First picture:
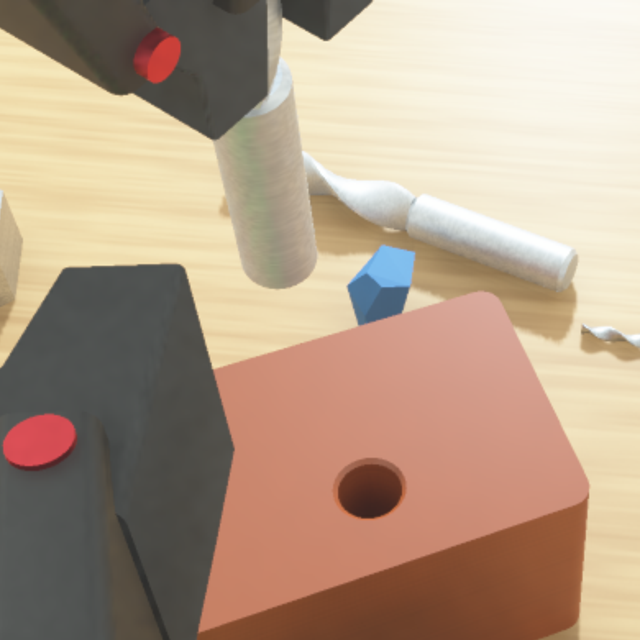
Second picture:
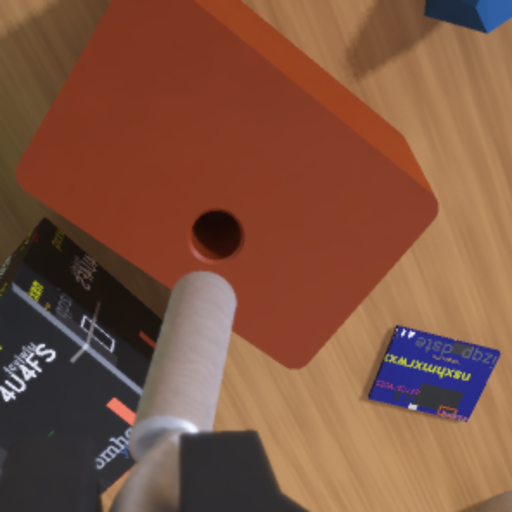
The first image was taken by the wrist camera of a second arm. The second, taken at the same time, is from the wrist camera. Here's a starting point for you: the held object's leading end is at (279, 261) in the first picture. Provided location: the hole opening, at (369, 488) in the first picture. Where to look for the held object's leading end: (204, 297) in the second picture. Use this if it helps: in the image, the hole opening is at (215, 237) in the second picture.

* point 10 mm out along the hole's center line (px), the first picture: (364, 457)
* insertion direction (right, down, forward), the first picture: [-0.03, 0.59, 0.81]
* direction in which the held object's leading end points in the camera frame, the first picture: [-0.07, 0.46, 0.88]
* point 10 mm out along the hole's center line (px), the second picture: (215, 254)
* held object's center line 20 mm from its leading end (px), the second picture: (187, 365)
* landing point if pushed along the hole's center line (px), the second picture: (211, 192)
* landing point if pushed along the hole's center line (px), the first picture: (321, 466)
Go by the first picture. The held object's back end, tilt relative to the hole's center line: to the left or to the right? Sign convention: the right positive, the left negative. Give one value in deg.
+1
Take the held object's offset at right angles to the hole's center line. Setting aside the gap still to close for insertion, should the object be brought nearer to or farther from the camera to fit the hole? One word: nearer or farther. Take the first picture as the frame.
nearer
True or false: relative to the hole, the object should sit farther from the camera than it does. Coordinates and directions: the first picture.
False
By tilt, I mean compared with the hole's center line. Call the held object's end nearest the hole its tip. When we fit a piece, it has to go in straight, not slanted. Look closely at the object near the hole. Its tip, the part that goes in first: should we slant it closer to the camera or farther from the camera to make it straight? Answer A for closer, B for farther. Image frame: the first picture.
A
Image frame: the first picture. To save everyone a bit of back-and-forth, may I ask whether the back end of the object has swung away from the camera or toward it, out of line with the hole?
Toward
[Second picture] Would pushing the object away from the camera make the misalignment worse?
No
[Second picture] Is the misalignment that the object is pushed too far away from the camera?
No
